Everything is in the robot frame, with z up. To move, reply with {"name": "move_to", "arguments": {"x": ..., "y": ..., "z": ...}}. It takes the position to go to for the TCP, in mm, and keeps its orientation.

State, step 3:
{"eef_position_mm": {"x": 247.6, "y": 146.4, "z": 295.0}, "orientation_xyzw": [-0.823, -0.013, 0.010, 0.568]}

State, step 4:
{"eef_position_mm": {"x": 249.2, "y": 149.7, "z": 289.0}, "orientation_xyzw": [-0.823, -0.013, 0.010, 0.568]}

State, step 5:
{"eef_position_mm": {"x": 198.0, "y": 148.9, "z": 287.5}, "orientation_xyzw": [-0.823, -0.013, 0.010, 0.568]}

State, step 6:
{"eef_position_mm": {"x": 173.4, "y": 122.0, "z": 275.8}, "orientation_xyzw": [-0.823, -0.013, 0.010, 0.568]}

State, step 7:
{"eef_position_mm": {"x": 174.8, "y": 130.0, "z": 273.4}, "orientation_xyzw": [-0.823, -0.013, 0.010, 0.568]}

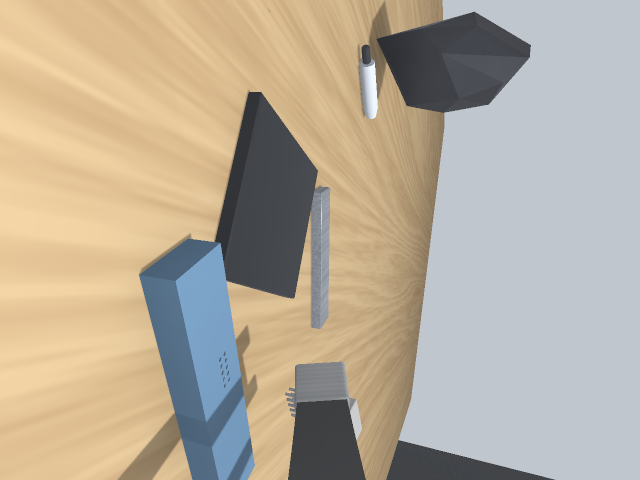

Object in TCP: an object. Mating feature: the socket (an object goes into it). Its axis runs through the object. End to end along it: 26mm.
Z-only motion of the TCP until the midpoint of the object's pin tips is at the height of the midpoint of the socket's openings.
{"name": "move_to", "arguments": {"x": 174.8, "y": 130.0, "z": 262.3}}
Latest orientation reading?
[-0.823, -0.013, 0.010, 0.568]
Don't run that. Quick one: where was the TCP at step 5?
{"x": 198.0, "y": 148.9, "z": 287.5}
